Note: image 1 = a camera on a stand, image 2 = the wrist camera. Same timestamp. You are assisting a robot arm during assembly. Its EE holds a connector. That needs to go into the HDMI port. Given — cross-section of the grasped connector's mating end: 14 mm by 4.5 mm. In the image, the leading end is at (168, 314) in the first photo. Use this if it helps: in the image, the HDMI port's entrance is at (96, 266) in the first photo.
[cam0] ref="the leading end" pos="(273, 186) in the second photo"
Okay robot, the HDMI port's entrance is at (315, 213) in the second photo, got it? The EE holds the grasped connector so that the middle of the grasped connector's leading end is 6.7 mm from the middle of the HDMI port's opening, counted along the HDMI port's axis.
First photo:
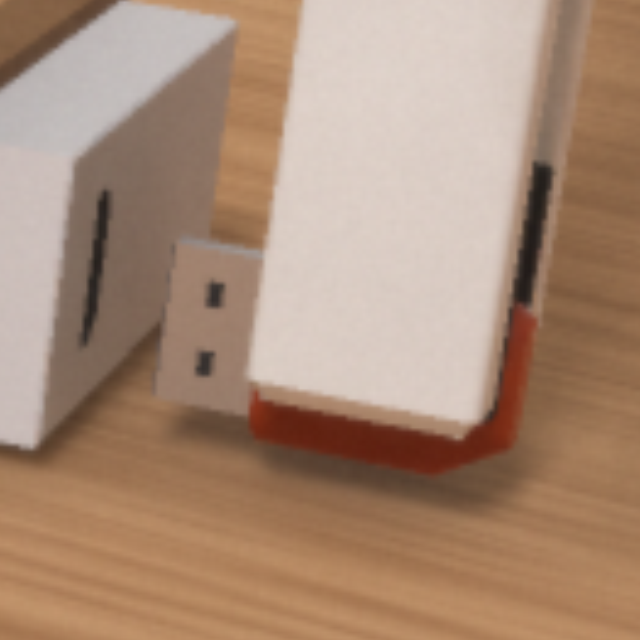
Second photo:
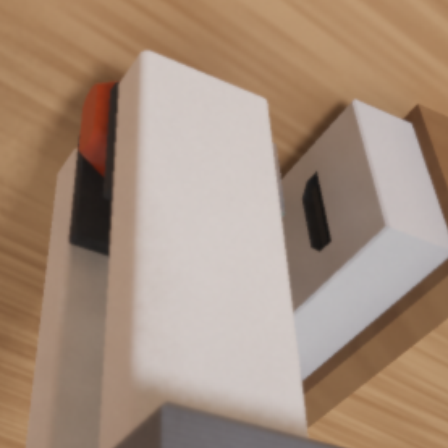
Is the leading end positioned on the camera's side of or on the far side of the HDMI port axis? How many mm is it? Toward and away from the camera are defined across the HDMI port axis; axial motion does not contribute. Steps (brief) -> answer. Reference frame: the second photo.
The second photo: leading end at (273, 186), HDMI port at (315, 213)
The first photo: leading end at (168, 314), HDMI port at (96, 266)
Let g be the gap along the axis, d the offset away from the second photo's camera, and s the offset downward in the second photo
s ≈ -1.7 mm
In the second photo it looks 7.2 mm out along the axis: 0.86 g + 0.51 d = 7.2
In the first photo it looks 2.9 mm across the axis (down is positive): 0.55 d - 0.84 s = 2.9
Solving: g = 6.8 mm, d = 2.7 mm
Final answer: Far side, 2.7 mm
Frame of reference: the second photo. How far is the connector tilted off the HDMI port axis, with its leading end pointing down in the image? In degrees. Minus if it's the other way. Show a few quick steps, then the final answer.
Leading end at (273, 186)
30 mm back along its center line: (95, 119)
If it were straight, that would be at (95, 119)
The difference has a component of 0.0 px down in the image
At about 7.09 px/mm, that's 0.0 / 7.09 = 0.0 mm
Its rear end leans asin(0.0 / 30) = 0° that way
Final answer: 0
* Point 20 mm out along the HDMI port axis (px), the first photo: (321, 309)
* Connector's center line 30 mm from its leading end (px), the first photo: (509, 380)
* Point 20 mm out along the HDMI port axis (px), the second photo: (201, 171)
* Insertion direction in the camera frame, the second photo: [0.88, 0.34, 0.34]
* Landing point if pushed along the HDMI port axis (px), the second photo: (309, 200)
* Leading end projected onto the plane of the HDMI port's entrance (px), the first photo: (93, 300)
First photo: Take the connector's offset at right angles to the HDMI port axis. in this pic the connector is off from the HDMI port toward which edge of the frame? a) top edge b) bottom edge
b
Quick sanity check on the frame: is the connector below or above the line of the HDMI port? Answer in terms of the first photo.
Below
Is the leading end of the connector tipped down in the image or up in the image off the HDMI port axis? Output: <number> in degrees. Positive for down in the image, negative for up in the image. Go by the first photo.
0
